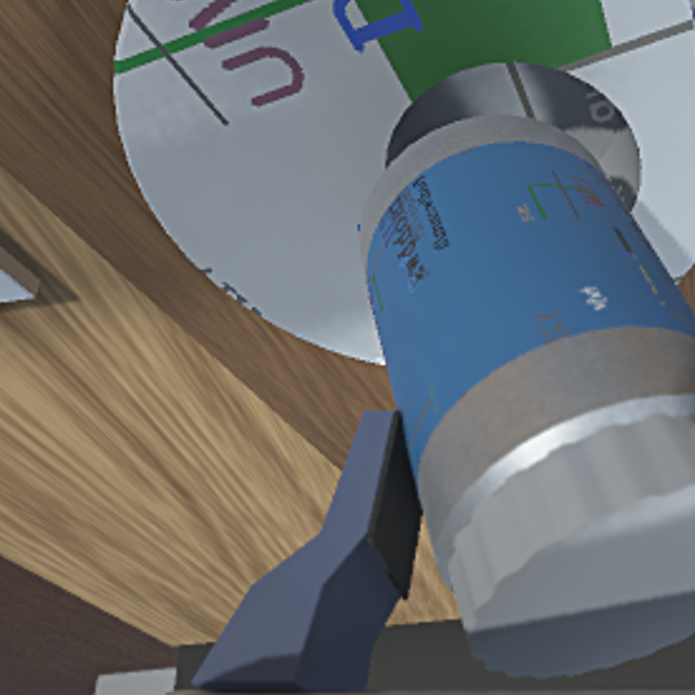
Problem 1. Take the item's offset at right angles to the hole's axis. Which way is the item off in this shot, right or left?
It's off to the left.
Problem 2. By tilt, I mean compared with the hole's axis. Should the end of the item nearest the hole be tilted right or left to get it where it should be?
right
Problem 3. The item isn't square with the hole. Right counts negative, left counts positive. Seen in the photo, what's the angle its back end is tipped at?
-12°
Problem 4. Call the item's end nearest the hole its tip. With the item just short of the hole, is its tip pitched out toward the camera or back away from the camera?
Back away from the camera
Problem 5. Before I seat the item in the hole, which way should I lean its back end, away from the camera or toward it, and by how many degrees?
Away from the camera, by 9 degrees.
